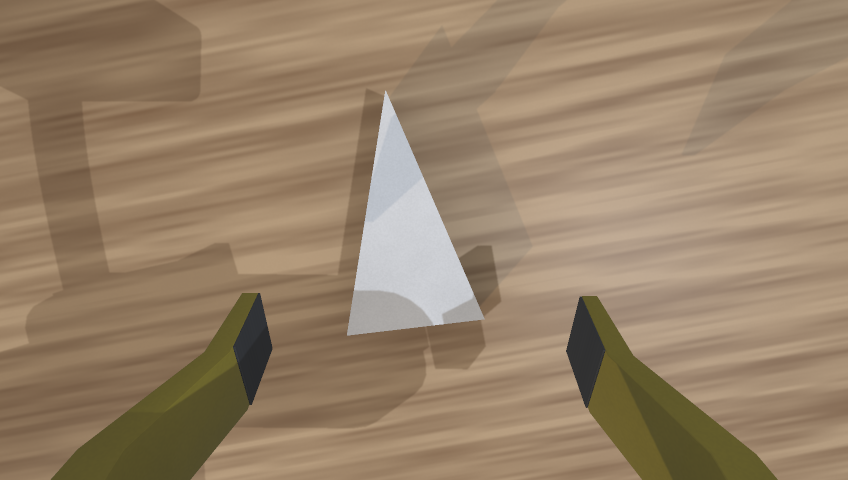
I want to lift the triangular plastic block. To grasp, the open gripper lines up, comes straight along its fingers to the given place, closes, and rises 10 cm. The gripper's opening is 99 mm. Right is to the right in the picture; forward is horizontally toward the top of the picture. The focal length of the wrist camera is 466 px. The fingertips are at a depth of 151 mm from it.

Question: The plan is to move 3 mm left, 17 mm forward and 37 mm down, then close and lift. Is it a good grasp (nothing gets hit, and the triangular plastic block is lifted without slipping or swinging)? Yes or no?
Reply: Yes

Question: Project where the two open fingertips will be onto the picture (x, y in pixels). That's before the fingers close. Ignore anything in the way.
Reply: (287, 251) and (535, 254)
